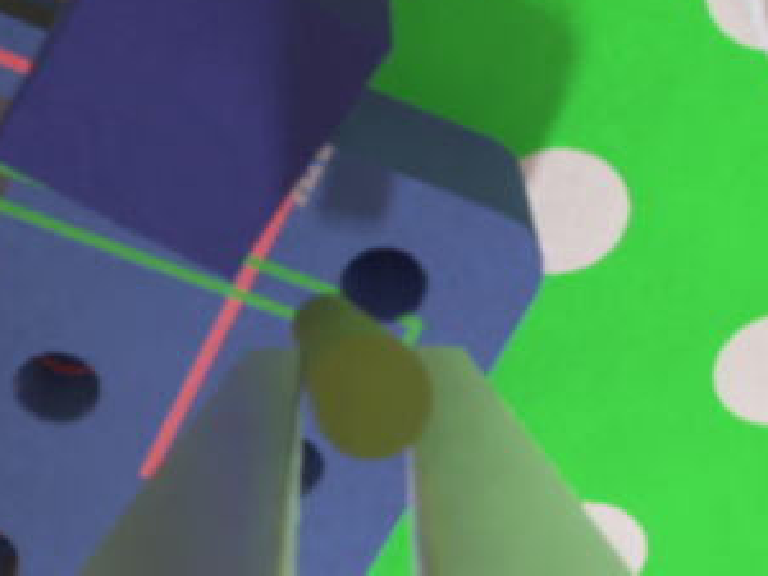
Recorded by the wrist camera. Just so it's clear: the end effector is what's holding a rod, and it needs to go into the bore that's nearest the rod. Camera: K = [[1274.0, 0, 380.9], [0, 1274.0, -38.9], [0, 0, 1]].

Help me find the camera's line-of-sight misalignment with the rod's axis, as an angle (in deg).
4.8

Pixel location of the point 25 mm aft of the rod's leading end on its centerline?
(336, 345)

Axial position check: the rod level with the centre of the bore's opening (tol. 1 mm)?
no

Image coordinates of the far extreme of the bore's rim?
(383, 321)

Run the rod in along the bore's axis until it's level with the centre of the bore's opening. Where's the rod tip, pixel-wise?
(327, 285)

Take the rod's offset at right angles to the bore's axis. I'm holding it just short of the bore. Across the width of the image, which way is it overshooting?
To the left.

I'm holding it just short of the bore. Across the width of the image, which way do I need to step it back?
To the right.

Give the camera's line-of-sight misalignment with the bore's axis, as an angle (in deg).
35.6

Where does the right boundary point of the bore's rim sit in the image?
(427, 285)

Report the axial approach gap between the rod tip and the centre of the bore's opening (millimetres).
9.7

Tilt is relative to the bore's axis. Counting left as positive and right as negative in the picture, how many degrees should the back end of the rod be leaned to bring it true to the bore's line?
4.0°

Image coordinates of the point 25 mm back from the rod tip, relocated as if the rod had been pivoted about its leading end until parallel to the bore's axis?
(321, 468)

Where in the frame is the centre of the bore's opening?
(383, 285)

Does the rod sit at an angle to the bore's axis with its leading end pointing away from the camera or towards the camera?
away

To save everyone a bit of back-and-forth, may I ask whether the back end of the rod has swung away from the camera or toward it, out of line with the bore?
Toward
